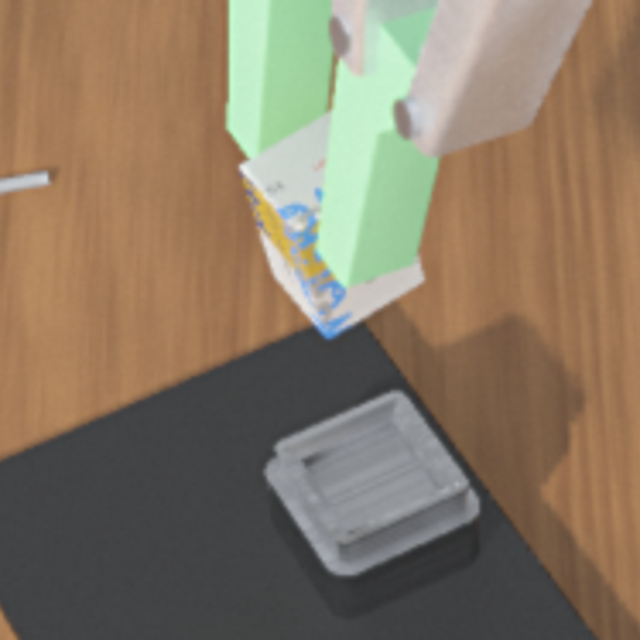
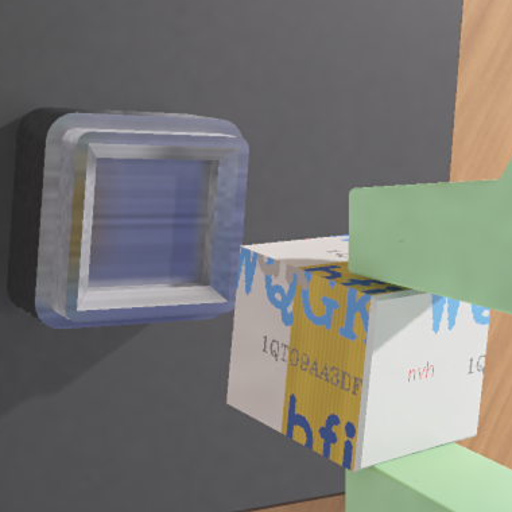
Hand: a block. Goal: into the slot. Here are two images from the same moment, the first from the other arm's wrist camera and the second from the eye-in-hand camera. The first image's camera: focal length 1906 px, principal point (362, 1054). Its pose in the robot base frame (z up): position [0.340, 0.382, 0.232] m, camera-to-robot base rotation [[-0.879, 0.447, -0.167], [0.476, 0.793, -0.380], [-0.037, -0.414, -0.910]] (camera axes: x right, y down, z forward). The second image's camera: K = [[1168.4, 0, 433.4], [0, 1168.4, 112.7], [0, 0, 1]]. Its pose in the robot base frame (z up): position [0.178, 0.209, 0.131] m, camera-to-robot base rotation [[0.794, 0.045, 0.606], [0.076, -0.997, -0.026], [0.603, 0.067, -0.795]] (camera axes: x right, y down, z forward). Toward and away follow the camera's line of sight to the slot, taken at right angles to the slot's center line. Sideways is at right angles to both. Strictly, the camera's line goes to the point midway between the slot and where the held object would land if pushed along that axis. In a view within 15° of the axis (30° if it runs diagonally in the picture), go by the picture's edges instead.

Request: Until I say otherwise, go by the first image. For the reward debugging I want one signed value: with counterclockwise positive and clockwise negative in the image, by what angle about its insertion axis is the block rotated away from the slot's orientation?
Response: 2°
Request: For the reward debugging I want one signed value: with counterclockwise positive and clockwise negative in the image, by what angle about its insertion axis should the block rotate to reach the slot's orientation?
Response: -2°
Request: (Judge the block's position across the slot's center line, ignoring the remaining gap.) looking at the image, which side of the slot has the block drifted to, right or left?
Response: left
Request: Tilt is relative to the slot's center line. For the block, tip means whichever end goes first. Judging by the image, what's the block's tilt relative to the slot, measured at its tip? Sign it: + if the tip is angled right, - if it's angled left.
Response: 10°
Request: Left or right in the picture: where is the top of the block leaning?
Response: Left
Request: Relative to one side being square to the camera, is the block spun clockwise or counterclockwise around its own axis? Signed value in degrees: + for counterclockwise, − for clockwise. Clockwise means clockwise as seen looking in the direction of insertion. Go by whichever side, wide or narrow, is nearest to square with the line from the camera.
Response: 19
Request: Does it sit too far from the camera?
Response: Yes.
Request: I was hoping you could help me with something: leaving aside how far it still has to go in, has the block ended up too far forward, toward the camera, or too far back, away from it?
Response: back
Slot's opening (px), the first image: (371, 465)
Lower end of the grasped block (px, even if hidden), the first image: (348, 280)
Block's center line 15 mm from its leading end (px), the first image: (326, 199)
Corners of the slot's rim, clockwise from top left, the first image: (299, 450), (391, 409), (443, 480), (349, 523)
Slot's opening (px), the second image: (161, 226)
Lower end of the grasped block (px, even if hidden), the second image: (294, 313)
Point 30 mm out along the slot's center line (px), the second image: (274, 264)
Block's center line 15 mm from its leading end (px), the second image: (388, 354)
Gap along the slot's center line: 35.1 mm
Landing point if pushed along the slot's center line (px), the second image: (158, 259)
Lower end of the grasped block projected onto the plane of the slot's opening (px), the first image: (358, 447)
